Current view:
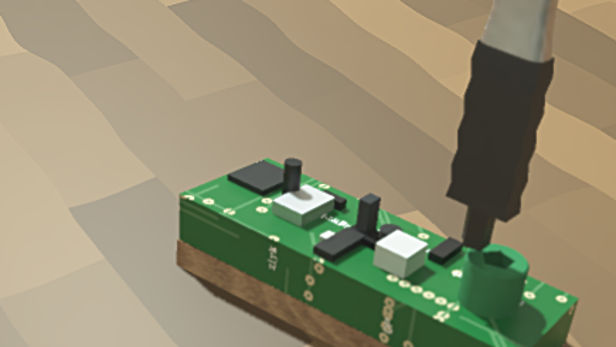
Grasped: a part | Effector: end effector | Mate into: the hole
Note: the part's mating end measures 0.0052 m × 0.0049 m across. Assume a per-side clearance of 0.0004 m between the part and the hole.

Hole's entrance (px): [497, 259]
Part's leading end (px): [474, 243]
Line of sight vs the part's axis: 61°
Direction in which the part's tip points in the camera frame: [-0.20, 0.83, 0.53]
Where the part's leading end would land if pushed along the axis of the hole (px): [472, 253]
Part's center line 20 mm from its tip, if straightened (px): [497, 138]
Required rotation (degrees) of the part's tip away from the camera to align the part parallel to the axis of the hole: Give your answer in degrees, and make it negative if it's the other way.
0
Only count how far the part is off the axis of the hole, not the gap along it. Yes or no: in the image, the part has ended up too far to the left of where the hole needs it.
Yes
